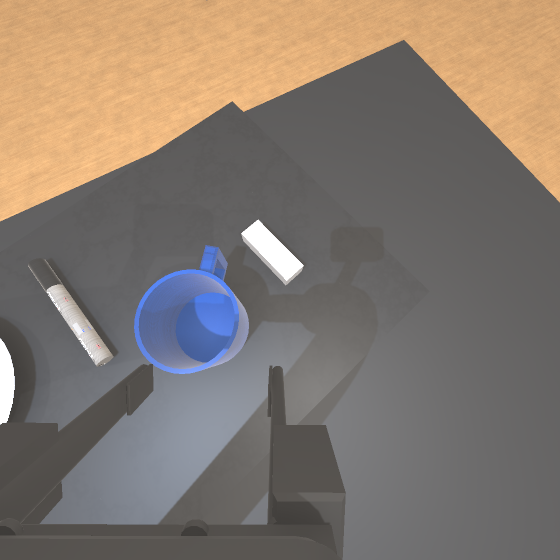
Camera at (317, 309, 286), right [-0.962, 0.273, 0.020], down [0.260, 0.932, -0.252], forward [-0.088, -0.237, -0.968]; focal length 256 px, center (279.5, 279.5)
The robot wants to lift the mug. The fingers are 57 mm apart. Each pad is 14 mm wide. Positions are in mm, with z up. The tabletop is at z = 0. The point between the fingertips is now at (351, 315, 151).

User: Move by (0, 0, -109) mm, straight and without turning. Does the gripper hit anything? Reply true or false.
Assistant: true

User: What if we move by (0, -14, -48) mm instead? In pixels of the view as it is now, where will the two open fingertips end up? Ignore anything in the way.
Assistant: (182, 348) and (265, 349)

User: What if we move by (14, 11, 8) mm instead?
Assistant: (118, 414) and (245, 415)

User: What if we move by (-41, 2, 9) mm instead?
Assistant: (232, 358) and (352, 359)
